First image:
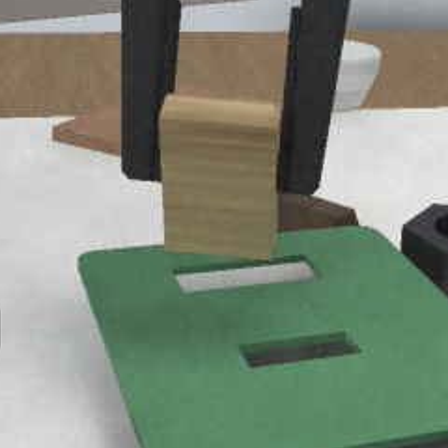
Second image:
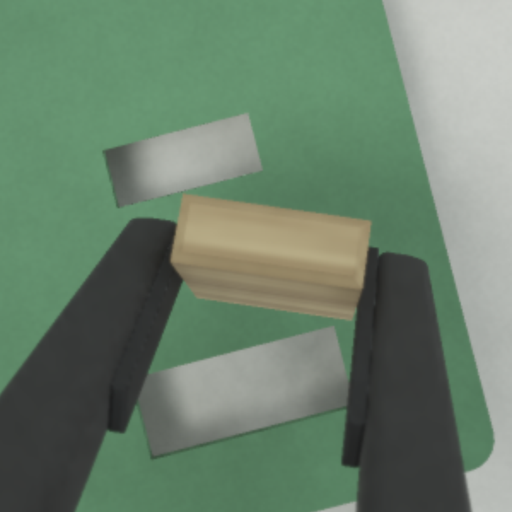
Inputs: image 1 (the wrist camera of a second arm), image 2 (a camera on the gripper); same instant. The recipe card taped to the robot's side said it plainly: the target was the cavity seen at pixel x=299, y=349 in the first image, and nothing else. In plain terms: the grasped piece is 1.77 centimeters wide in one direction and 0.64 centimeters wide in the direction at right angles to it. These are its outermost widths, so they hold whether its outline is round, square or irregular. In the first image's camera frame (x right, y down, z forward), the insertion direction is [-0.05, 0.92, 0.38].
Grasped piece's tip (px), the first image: (221, 247)
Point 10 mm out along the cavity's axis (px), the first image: (302, 293)
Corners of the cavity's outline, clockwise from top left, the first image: (236, 345), (345, 331), (362, 352), (250, 368)
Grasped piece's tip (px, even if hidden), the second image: (278, 282)
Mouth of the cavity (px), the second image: (182, 160)
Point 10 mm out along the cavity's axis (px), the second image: (171, 164)
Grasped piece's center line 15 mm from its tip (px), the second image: (275, 261)
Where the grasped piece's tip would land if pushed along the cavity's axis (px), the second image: (282, 267)
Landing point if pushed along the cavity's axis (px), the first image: (220, 311)

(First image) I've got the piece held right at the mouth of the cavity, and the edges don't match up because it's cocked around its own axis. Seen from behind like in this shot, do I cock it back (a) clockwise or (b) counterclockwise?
b

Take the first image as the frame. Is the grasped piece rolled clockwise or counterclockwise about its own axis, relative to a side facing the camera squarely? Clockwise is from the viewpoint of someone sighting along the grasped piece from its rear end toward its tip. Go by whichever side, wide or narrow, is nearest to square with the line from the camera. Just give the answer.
Clockwise

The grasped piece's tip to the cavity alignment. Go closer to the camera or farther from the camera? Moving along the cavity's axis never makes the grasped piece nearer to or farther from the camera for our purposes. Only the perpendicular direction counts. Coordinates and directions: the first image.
Closer

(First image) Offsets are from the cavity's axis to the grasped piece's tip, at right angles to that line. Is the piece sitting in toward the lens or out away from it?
out

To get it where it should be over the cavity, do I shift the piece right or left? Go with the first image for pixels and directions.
right

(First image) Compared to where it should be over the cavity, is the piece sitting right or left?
left

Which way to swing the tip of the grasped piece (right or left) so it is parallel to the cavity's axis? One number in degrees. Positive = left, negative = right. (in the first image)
0

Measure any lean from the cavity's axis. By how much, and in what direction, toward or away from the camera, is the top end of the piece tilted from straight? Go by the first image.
17° toward the camera

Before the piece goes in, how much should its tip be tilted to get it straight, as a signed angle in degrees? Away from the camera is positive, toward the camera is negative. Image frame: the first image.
-17°
